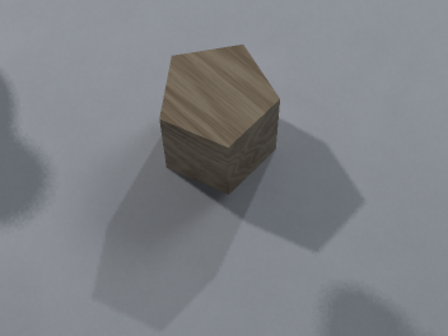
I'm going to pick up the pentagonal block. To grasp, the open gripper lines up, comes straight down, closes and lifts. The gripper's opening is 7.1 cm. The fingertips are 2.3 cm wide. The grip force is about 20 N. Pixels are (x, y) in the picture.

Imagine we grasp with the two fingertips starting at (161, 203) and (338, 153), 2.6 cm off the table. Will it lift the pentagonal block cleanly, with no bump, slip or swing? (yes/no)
no
